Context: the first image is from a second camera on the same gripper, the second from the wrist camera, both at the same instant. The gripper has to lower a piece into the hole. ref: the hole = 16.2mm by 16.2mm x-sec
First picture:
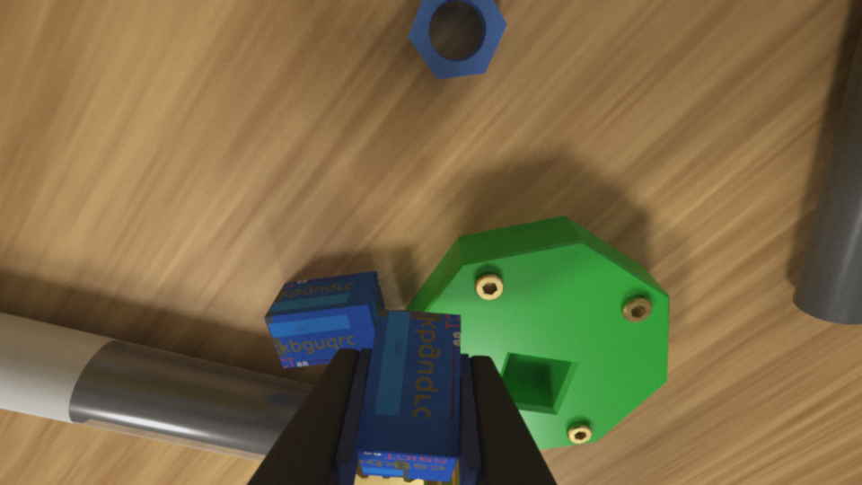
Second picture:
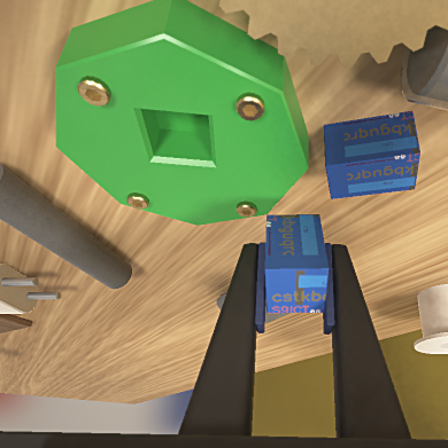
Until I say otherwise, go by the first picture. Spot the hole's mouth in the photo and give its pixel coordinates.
(533, 384)

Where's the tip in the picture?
(419, 330)

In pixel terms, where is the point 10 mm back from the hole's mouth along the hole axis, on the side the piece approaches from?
(542, 415)

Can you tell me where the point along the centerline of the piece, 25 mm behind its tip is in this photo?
(406, 466)

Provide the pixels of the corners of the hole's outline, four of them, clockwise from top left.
(510, 355), (573, 365), (554, 411), (495, 403)

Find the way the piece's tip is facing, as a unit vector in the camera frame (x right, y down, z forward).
[0.06, -0.76, 0.65]

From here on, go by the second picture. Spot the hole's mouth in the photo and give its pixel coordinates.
(178, 140)

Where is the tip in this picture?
(292, 235)

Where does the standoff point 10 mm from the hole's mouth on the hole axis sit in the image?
(173, 170)

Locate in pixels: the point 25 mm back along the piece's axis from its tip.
(296, 292)

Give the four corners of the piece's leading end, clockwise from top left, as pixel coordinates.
(266, 214), (319, 213), (316, 255), (268, 256)

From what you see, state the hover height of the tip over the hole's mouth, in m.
0.013 m

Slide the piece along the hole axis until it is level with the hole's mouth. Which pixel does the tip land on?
(292, 200)

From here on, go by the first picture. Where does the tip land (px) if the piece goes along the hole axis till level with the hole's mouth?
(420, 294)

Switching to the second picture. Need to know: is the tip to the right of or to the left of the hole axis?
Right

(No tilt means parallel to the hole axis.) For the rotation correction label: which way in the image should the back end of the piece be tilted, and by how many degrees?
Right, 2°

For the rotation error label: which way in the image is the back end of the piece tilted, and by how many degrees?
Left, 2°

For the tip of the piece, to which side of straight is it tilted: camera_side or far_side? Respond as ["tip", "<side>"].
["tip", "far_side"]

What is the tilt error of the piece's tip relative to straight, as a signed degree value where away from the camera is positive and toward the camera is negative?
+24°

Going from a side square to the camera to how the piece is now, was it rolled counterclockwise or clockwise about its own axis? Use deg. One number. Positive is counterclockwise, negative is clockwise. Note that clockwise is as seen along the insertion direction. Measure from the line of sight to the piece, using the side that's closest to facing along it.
-4

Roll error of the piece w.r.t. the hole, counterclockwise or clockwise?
Counterclockwise

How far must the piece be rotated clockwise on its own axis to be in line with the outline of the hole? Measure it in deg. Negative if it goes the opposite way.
6

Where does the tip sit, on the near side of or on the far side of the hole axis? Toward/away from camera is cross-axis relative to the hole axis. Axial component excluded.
Far side

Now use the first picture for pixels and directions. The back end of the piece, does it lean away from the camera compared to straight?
Yes
